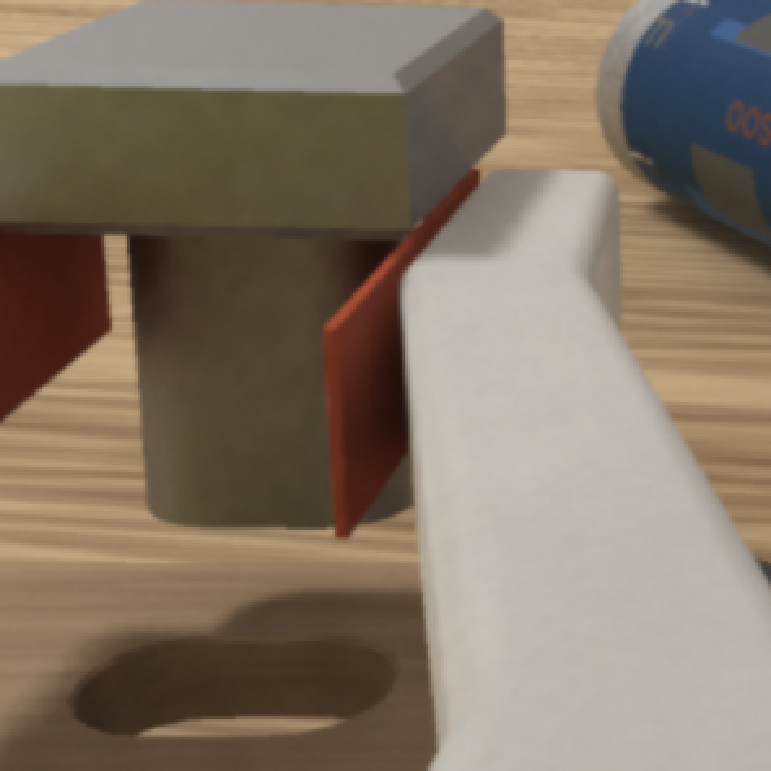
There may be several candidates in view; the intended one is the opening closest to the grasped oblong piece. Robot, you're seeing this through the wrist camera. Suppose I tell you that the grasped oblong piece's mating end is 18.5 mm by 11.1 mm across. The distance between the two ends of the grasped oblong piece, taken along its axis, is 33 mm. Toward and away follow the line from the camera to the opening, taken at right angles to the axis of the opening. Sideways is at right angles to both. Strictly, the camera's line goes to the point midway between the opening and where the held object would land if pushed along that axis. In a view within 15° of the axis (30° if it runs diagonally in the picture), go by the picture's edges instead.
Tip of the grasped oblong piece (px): [288, 495]
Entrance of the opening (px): [237, 683]
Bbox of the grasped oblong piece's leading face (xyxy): [149, 464, 423, 529]
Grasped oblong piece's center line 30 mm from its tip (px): [263, 79]
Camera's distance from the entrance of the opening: 15.0 cm

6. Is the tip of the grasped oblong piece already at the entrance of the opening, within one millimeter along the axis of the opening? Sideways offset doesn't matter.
No
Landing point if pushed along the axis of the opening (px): [295, 605]
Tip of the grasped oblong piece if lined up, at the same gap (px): [229, 565]

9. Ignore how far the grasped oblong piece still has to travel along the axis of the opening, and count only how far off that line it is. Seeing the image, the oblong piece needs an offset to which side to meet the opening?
The left

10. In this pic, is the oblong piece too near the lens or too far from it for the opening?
Too far

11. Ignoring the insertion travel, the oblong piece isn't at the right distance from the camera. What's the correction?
Bring it closer to the camera.
